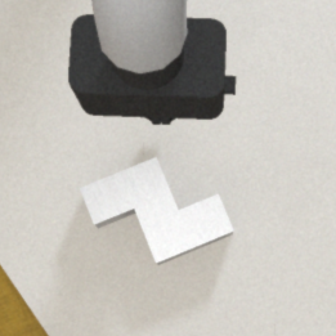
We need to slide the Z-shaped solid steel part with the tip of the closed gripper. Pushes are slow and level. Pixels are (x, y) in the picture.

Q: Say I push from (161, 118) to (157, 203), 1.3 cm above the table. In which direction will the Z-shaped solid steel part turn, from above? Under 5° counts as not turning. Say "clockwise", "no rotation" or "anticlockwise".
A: no rotation
